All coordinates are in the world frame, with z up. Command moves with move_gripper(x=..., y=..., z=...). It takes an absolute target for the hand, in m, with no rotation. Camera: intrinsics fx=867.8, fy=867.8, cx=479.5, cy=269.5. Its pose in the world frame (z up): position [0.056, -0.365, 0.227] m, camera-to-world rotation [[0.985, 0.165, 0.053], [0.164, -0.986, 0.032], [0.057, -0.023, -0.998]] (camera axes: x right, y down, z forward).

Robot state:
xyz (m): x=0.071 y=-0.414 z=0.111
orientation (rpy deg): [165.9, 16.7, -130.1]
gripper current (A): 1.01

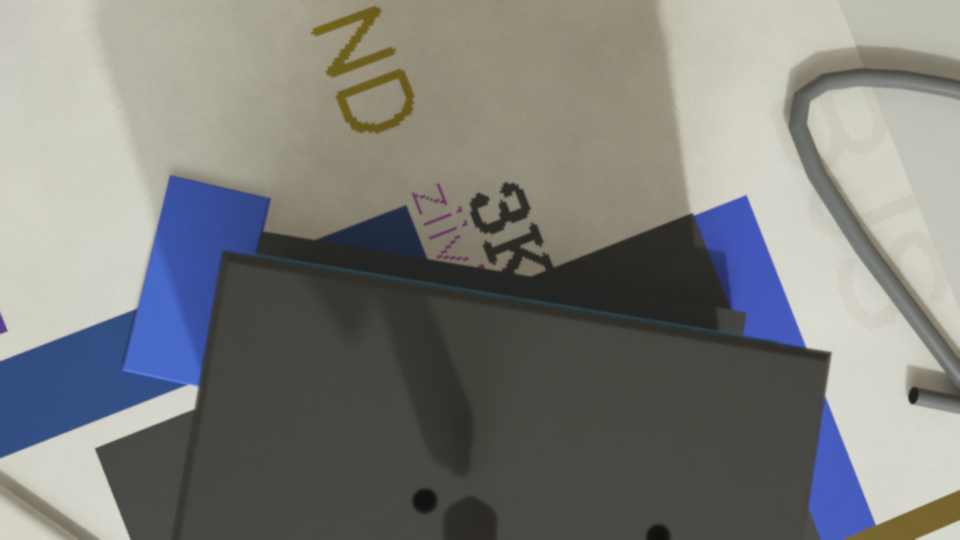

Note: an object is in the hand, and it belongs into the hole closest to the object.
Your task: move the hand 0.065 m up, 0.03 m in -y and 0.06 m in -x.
move_gripper(x=0.011, y=-0.444, z=0.176)
